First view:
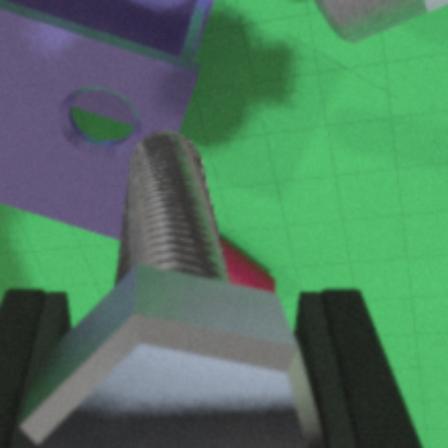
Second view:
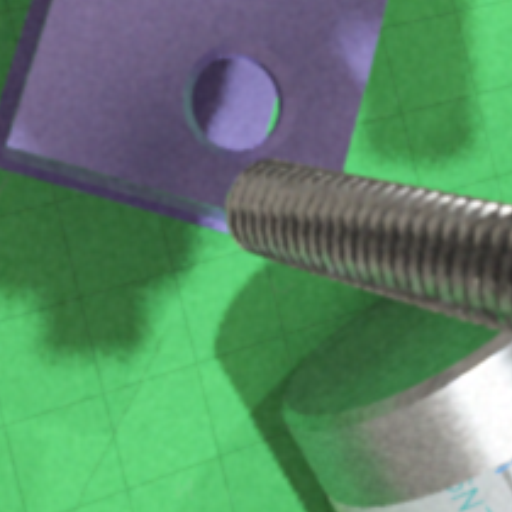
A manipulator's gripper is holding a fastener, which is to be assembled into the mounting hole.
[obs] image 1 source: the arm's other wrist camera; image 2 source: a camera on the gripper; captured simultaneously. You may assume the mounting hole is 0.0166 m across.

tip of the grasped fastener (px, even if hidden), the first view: (166, 164)
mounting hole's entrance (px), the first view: (99, 123)
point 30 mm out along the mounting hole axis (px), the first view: (63, 204)
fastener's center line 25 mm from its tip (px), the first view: (168, 206)
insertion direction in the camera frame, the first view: [0.13, -0.49, 0.86]
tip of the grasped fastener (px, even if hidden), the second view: (262, 206)
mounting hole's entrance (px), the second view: (241, 101)
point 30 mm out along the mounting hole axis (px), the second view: (300, 80)
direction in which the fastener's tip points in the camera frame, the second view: [-0.64, -0.08, 0.76]
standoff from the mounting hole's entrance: 13 mm
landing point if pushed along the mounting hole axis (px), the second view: (238, 207)
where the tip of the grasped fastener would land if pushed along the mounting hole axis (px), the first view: (174, 130)
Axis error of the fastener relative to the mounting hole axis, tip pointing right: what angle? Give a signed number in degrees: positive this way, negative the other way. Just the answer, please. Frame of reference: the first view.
-3
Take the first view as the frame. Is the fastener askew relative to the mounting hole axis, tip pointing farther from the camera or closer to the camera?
farther
